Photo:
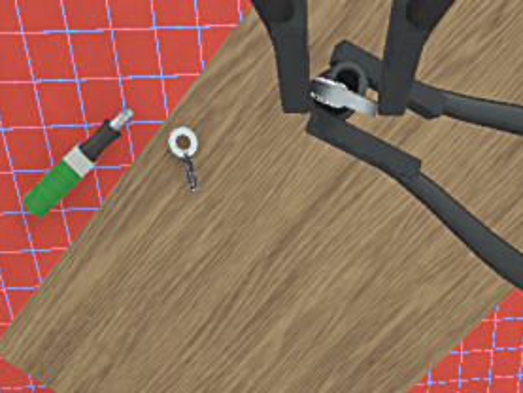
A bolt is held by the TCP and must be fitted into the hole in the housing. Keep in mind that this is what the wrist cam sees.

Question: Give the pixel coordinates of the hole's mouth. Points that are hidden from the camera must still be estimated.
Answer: (348, 82)

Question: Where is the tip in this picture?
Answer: (319, 88)

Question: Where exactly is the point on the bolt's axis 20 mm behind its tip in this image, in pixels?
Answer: (337, 95)

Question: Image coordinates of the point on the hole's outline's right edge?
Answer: (359, 82)

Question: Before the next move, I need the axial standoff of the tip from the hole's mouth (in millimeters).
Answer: 1.8

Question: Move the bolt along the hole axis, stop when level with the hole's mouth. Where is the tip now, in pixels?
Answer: (317, 90)

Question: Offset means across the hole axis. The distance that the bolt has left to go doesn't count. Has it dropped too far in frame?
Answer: Yes

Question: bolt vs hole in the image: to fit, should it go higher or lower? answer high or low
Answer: high

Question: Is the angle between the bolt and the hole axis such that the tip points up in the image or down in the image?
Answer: Up

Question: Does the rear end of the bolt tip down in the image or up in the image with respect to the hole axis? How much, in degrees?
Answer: 15° down

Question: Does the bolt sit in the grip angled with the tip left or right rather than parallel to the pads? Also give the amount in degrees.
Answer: 13° left

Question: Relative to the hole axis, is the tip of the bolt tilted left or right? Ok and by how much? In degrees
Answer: 2° left
